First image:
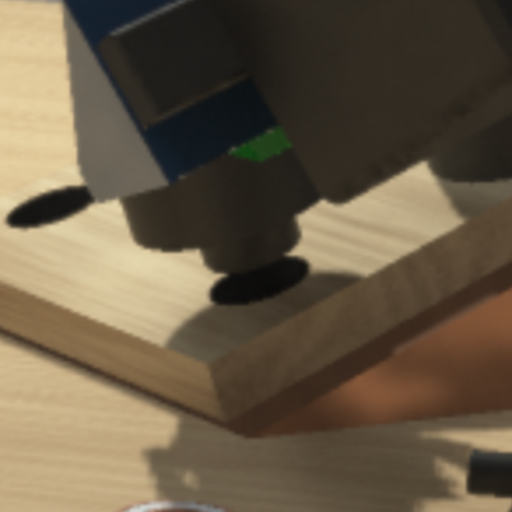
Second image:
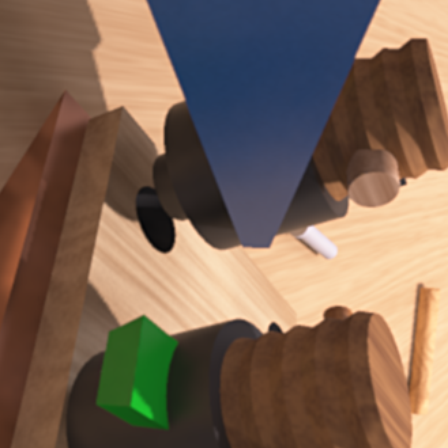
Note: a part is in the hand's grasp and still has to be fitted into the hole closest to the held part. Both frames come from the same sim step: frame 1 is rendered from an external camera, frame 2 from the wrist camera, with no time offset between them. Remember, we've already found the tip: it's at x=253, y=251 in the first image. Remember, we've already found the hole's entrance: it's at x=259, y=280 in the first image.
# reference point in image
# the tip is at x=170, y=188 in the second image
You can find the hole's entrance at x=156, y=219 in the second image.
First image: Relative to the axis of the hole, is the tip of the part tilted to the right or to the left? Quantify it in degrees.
1 degree right
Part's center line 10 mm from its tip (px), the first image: x=235, y=195
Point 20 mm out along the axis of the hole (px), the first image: x=225, y=169
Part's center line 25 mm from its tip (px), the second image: x=267, y=157
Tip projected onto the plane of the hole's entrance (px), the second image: x=143, y=197
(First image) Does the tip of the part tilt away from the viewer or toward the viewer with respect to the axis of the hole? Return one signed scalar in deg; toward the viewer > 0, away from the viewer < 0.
1
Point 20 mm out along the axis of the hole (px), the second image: x=228, y=196
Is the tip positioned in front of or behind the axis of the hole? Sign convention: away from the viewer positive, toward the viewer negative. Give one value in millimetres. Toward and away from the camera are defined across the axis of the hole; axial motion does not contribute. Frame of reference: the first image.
-6.3
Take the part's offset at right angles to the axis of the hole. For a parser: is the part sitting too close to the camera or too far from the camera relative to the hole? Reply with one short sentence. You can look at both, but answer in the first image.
It is too close to the camera.
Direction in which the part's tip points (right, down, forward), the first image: [0.24, 0.92, 0.31]
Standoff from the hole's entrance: 7.6 mm
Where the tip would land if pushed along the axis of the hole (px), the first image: x=267, y=293
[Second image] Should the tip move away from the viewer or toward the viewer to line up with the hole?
Away
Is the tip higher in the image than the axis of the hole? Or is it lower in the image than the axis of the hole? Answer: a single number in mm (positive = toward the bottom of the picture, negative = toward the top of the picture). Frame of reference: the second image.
-5.9
